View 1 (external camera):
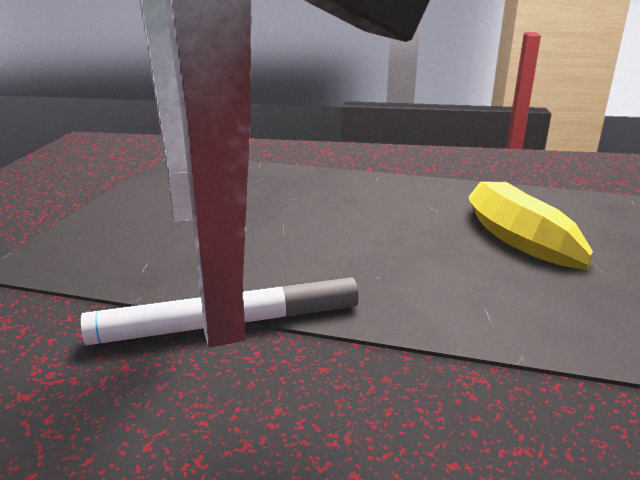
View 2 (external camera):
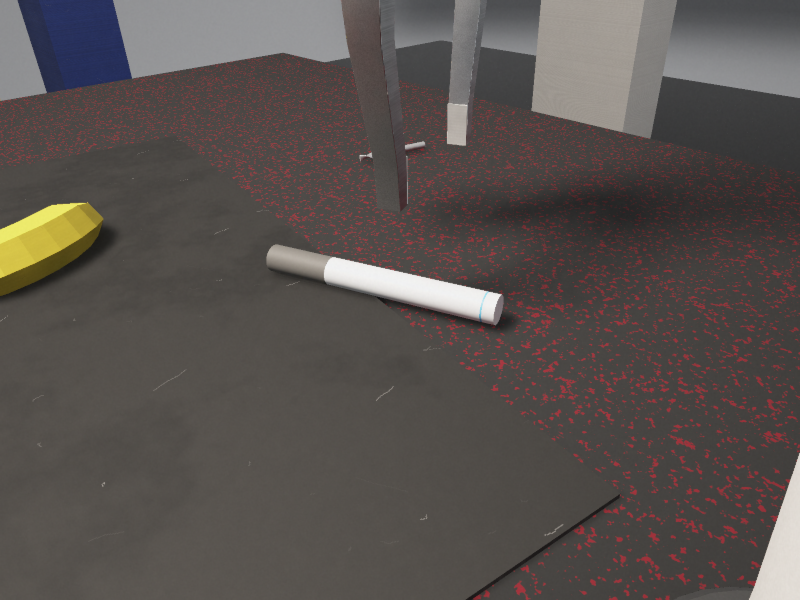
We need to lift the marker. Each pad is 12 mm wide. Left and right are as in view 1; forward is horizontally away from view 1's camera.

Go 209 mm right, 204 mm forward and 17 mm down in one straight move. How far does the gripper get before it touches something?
All the way
